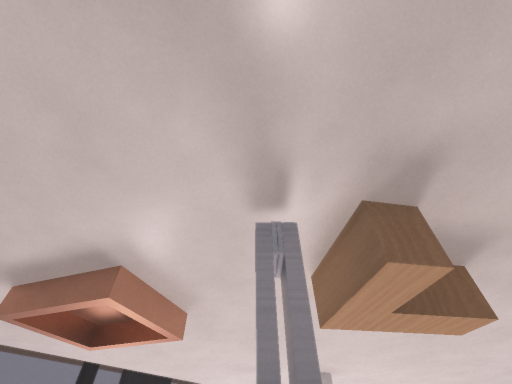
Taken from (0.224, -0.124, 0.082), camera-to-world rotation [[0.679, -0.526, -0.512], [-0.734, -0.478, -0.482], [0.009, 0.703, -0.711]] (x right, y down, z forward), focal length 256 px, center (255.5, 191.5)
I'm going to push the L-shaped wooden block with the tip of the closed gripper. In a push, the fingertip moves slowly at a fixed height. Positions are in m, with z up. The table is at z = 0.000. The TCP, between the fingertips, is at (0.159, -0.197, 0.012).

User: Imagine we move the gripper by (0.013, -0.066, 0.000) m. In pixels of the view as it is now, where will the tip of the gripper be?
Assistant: (372, 271)

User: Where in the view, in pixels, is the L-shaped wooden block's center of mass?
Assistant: (390, 285)

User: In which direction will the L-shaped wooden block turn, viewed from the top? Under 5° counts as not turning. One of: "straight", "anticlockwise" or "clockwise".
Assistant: straight
